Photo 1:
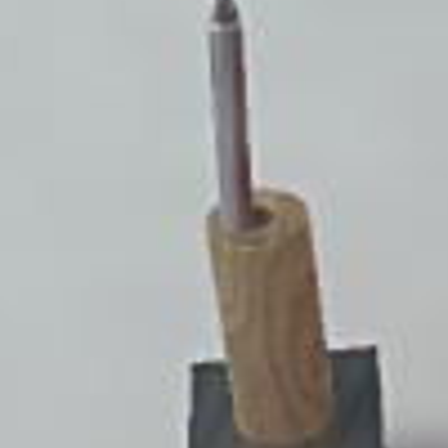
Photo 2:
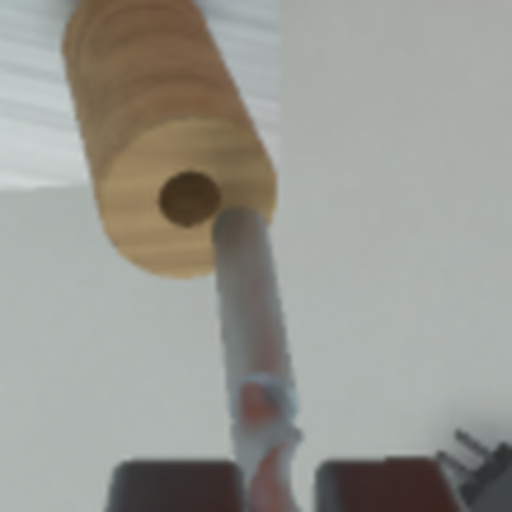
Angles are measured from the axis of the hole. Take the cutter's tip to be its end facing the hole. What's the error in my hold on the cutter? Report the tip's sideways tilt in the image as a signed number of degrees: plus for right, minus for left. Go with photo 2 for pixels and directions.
5°

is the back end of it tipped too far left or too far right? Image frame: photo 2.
left

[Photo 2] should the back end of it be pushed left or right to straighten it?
right

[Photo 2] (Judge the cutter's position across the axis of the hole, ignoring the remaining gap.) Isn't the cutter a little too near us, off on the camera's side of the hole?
No

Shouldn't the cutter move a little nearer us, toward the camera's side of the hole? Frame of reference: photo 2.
Yes

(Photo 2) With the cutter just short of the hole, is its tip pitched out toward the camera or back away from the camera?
Back away from the camera

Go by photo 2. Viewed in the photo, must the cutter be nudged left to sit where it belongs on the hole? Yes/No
Yes
